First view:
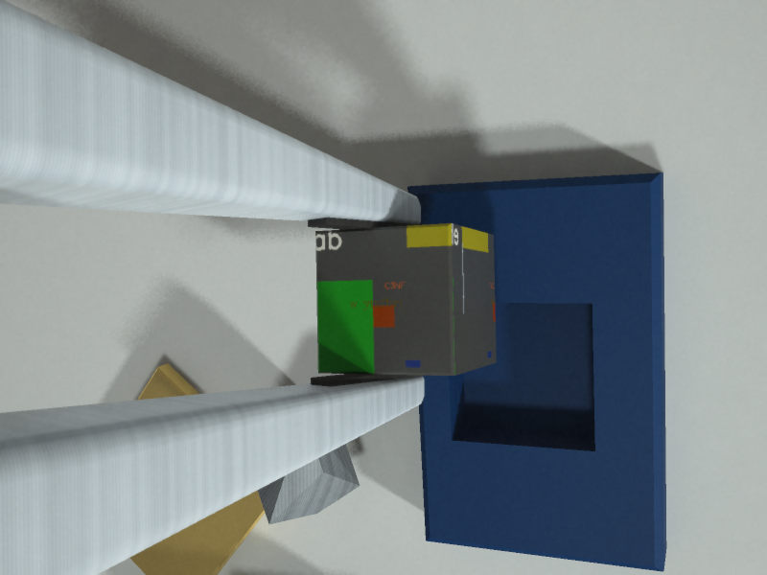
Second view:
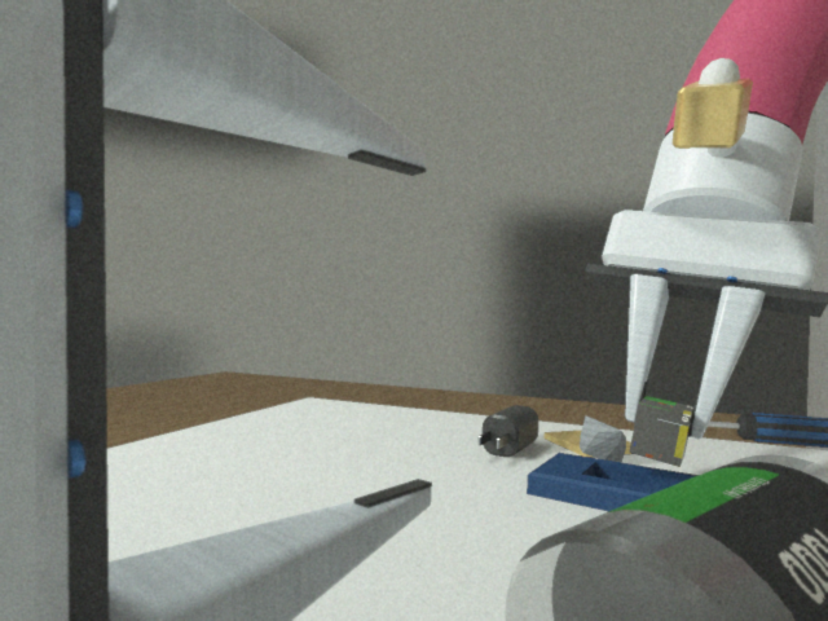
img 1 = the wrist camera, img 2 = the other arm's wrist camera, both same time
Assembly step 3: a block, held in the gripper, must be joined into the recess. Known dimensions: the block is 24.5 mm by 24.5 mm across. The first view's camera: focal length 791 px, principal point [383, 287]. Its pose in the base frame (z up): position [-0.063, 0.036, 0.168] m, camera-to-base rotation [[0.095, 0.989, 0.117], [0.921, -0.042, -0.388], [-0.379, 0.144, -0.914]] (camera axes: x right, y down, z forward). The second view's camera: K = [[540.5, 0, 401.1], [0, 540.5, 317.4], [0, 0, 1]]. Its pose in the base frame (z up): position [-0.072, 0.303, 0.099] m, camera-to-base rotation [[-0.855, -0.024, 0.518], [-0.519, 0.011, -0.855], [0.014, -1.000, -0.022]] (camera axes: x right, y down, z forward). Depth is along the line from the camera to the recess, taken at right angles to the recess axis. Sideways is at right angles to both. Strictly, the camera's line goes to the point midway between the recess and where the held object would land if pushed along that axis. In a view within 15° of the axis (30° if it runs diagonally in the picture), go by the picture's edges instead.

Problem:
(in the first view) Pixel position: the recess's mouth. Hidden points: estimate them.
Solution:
[518, 375]
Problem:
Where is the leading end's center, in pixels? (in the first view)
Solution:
[435, 299]
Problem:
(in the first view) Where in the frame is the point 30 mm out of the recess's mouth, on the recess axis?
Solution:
[479, 418]
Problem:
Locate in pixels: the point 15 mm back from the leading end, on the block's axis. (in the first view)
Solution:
[408, 300]
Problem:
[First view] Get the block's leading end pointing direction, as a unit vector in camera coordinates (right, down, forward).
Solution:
[0.38, 0.01, 0.92]
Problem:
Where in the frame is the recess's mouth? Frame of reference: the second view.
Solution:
[617, 472]
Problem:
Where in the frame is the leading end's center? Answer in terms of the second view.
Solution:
[657, 454]
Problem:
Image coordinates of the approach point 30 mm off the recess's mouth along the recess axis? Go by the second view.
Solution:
[618, 416]
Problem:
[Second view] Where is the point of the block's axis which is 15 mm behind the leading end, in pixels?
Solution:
[662, 427]
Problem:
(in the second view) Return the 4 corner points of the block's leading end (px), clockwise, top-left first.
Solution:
[637, 443], [683, 456], [679, 467], [630, 452]
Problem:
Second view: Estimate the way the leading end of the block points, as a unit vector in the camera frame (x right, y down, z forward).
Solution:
[-0.14, 0.98, 0.11]
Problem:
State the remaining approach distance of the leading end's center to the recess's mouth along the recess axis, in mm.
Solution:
9.3 mm
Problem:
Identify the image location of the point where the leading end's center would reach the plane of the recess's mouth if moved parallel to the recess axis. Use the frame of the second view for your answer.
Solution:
[656, 471]
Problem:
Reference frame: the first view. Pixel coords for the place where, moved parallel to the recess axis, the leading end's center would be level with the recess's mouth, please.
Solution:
[449, 292]
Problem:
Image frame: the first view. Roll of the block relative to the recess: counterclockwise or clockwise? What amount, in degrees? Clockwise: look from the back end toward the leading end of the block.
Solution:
1.4° counterclockwise
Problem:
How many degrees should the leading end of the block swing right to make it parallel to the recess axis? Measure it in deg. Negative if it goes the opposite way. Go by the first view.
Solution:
-0.5
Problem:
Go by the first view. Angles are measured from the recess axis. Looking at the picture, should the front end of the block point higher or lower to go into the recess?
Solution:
higher
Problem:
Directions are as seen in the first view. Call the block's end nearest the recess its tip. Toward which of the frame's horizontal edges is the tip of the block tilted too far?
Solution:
Toward the bottom edge
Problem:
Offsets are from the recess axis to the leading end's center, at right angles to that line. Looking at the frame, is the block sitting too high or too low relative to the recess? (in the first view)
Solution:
Too high
